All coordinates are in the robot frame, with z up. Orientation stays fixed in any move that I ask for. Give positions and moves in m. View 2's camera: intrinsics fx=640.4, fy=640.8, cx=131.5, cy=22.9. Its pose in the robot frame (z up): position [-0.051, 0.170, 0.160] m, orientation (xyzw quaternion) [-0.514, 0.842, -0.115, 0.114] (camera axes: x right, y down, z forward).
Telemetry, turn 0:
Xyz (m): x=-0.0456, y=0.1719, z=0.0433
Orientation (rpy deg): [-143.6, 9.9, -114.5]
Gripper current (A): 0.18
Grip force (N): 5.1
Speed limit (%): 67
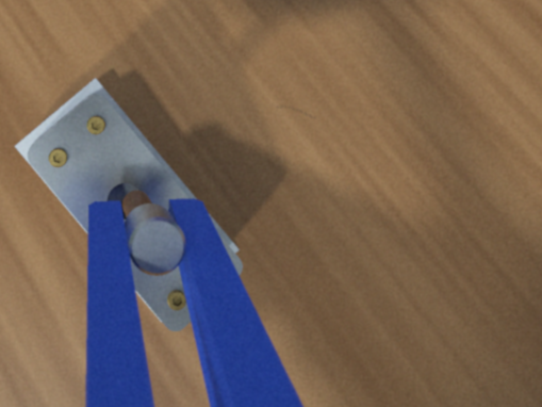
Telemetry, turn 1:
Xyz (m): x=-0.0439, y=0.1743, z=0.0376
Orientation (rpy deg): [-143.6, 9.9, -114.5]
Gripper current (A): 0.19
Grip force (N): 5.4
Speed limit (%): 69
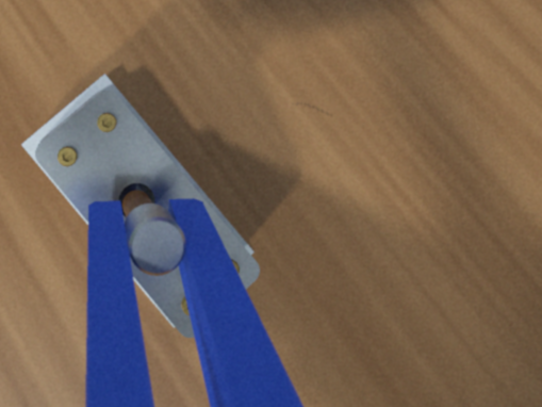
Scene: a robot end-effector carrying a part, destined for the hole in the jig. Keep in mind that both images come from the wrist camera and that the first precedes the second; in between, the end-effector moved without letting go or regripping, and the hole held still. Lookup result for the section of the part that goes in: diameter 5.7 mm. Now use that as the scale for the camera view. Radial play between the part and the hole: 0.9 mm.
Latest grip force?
5.4 N
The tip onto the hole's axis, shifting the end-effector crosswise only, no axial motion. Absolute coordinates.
x=-0.0435, y=0.1740, z=0.0377
